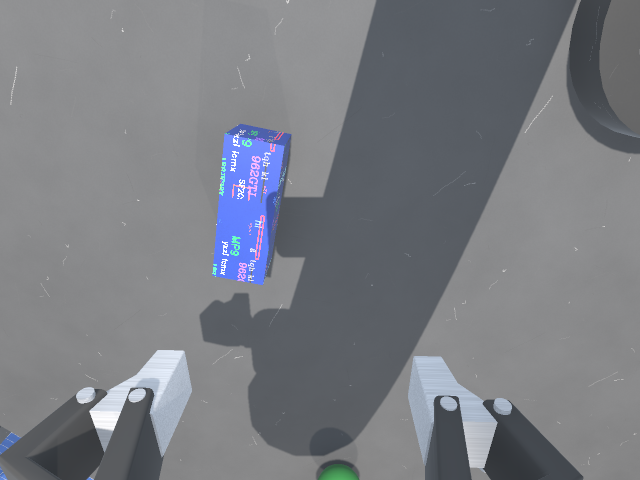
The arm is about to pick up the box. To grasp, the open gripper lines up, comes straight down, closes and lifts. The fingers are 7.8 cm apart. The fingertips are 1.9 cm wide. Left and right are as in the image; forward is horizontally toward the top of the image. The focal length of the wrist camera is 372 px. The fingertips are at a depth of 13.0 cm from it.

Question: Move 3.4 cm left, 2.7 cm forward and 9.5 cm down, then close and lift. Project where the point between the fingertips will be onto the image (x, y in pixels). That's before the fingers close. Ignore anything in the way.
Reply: [250, 207]

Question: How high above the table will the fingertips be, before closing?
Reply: 2.5 cm

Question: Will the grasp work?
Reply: Yes.

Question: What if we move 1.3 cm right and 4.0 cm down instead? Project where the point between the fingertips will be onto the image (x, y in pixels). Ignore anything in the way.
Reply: [334, 308]

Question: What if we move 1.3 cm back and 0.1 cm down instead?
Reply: [298, 400]
